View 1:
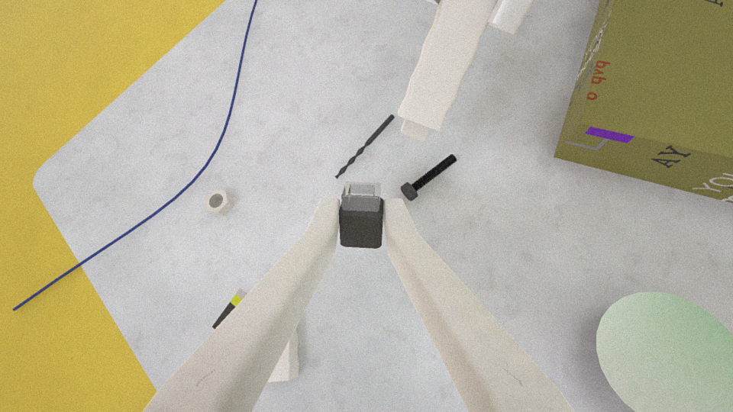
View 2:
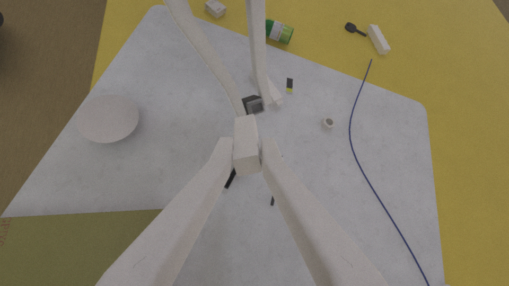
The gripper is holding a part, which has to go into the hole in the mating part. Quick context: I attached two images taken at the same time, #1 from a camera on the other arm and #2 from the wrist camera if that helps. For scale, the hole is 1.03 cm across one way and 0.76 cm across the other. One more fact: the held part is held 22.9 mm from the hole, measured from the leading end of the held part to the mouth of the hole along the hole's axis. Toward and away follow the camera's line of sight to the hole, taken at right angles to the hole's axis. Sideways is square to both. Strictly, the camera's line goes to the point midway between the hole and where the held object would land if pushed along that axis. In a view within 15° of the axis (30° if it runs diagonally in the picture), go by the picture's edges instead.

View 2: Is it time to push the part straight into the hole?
No. Swing the part's tail end 19.1° up in the image and 7.5° farther from the camera, pivoting on its leading end. Move the part 13.8 mm up in the image and 12.7 mm farther from the camera. Then guide it straight in.

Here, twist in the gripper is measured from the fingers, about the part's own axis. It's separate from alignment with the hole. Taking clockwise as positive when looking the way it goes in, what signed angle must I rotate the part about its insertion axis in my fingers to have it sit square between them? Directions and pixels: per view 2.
14.3°

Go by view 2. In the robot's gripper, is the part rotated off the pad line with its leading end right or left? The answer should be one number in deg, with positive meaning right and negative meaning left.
-1.7
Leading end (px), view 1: x=412, y=136
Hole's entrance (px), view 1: x=361, y=188
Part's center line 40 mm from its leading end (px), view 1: x=461, y=17
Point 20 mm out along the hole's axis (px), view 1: x=361, y=142
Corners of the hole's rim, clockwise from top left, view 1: x=350, y=184, x=374, y=185, x=373, y=194, x=347, y=192
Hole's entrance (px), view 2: x=257, y=107
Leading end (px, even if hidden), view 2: x=245, y=120
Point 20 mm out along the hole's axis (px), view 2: x=265, y=111
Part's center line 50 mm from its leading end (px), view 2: x=247, y=155
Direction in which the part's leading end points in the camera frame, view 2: [-0.05, -0.51, 0.86]
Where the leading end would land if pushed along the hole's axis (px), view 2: x=238, y=115
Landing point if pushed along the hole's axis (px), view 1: x=407, y=190
